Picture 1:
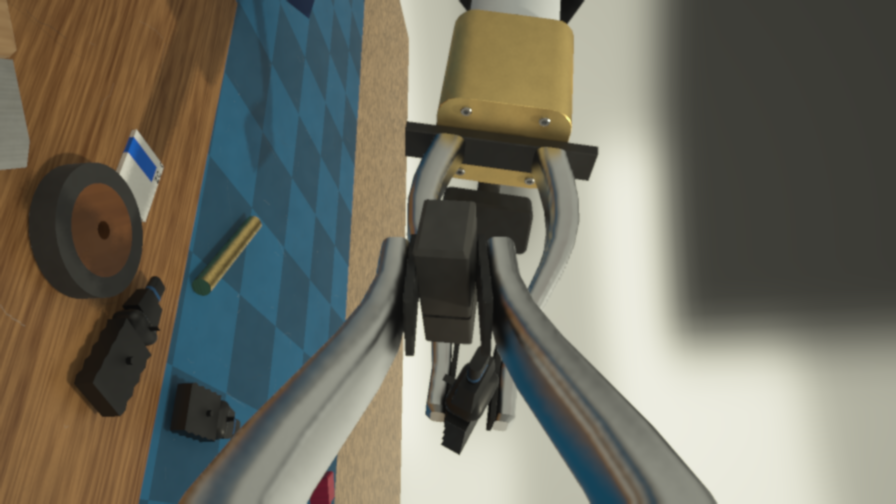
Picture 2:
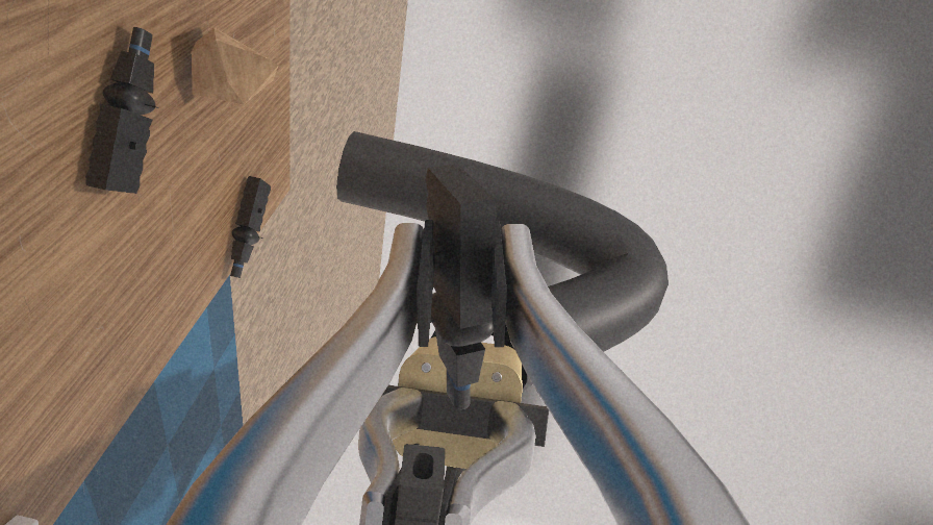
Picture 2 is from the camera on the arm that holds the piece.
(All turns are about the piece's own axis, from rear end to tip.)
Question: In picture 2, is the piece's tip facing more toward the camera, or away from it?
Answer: Away

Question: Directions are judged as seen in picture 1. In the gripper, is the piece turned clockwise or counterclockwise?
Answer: Clockwise

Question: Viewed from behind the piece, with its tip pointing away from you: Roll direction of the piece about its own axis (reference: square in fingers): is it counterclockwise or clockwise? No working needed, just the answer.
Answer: Counterclockwise
